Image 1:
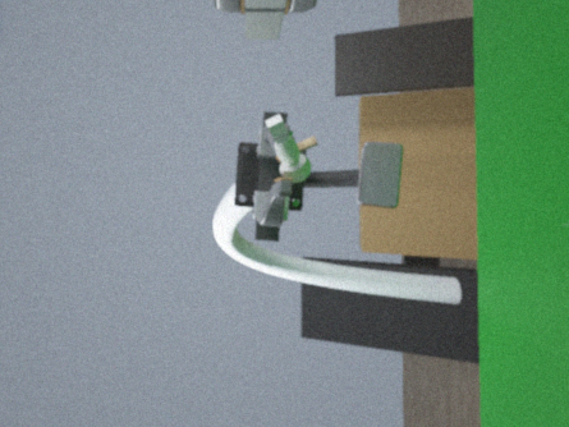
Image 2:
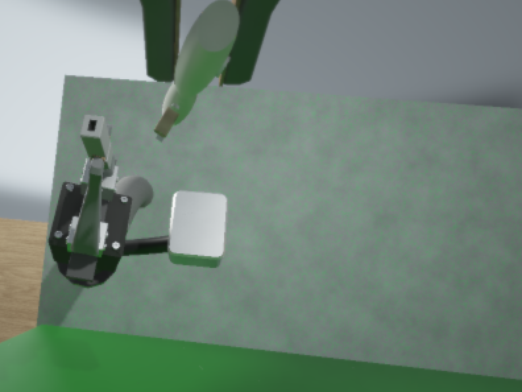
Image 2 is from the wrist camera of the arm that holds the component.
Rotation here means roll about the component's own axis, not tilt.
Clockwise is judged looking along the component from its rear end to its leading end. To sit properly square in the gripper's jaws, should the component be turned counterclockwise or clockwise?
Counterclockwise
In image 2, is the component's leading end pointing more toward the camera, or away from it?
Away
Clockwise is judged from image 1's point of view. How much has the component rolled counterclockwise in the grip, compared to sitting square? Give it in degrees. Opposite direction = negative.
28
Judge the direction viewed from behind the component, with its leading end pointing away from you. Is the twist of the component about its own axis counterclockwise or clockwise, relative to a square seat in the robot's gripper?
Clockwise
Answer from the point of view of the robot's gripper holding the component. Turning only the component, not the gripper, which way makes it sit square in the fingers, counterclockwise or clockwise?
Counterclockwise
